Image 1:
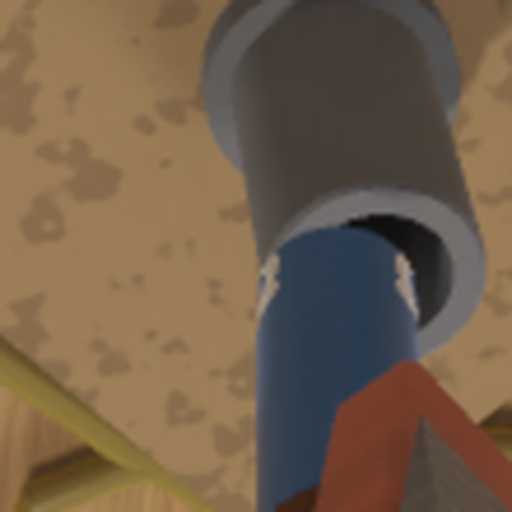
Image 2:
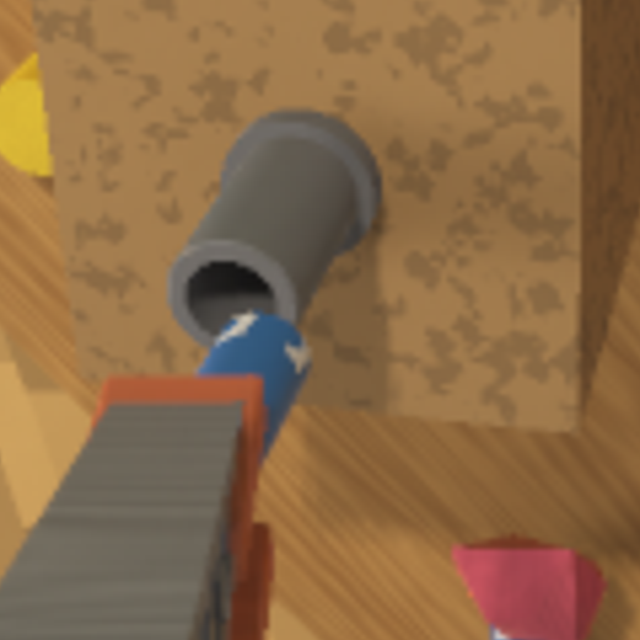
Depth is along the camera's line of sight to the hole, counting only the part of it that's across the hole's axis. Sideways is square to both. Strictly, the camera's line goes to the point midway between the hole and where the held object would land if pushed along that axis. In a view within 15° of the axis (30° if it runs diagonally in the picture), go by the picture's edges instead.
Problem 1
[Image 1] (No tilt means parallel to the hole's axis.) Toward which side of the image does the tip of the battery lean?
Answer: Right

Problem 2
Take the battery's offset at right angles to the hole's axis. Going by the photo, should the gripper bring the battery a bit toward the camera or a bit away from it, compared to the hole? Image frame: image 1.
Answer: A bit away from the camera, 6 mm.

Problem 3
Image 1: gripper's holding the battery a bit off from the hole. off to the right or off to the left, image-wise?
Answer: to the left

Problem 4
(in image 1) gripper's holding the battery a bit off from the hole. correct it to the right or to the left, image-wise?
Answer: to the right

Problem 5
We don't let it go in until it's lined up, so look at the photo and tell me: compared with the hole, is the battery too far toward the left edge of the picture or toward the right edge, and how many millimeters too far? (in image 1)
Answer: Toward the left edge, 3 mm
